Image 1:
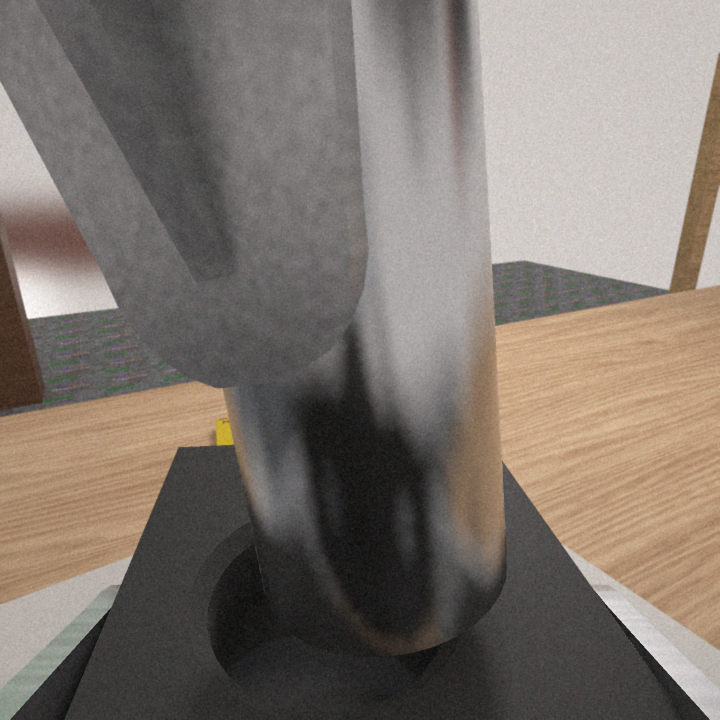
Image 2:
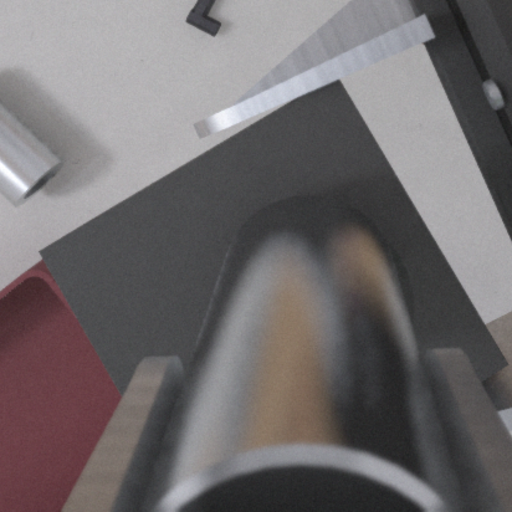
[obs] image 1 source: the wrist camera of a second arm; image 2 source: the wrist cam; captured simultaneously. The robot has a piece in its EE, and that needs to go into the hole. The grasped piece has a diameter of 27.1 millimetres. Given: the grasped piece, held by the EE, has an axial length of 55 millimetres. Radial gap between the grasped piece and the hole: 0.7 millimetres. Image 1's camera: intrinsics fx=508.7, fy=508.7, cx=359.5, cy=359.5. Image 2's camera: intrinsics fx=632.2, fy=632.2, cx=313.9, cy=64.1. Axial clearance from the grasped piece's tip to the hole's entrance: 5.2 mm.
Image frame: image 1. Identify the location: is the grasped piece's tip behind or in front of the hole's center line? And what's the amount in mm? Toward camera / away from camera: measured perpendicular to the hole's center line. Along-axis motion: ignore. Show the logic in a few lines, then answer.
Image 1: leading end at (383, 557), hole at (328, 583)
Image 2: leading end at (309, 278), hole at (316, 308)
Let g be the gap along the axis, d the offset away from image 1's camera, and s the offset to the right in image 1
s ≈ 6.3 mm
In image 1 it looks 2.4 mm out along the axis: 0.72 g + 0.7 d - 0.05 s = 2.4
In image 2 it looks -0.8 mm across the axis (right is positive): -0.95 d - 0.33 s = -0.8
Solving: g = 5.1 mm, d = -1.3 mm
Answer: In front, 1.3 mm
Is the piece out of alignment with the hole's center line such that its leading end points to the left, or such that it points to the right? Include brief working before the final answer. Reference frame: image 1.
Leading end at (383, 557)
20 mm back along its center line: (362, 392)
If it were straight, that would be at (389, 397)
The difference has a component of 26.7 px to the left
At about 9.86 px/mm, that's 26.7 / 9.86 = 2.7 mm
Its tail end leans asin(2.7 / 20) = 8° that way, so its leading end points to the right
Answer: Right
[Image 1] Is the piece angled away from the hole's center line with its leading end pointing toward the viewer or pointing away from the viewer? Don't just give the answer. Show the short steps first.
If it were straight, the piece would be seen about 48° from end-on
It's seen about 53° from end-on
Its tail end leans 53 - 48 = 5° away from the viewer, so its leading end points toward the viewer
Answer: Toward
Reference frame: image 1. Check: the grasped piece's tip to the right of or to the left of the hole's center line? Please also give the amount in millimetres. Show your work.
Leading end at (383, 557), hole at (328, 583)
Gap along the axis ≈ 5.2 mm
Pushed straight in, it lands at (382, 592)
Its miss has a component of 53.3 px to the right
Scale that way ≈ 8.45 px/mm
Offset = 53.3 / 8.45 = 6.3 mm
Answer: Right, 6.3 mm
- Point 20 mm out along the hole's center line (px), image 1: (327, 435)
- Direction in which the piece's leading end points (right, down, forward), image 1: [0.12, 0.96, 0.27]
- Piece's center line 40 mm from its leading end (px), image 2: (305, 469)
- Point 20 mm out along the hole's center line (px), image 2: (320, 359)
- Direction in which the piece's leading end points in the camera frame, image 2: [0.00, -0.11, 0.99]
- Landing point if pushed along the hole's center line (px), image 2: (308, 269)
